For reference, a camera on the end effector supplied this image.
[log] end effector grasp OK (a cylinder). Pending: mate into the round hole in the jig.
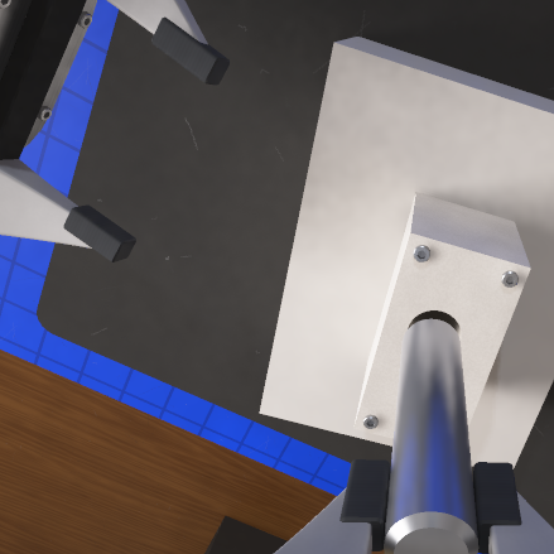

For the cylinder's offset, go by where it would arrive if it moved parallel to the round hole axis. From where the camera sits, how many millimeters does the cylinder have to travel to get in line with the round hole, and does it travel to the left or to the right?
0.9 mm, to the right
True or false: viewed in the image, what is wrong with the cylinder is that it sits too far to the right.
False
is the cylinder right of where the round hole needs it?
no
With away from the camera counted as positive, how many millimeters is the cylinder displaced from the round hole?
-9.8 mm
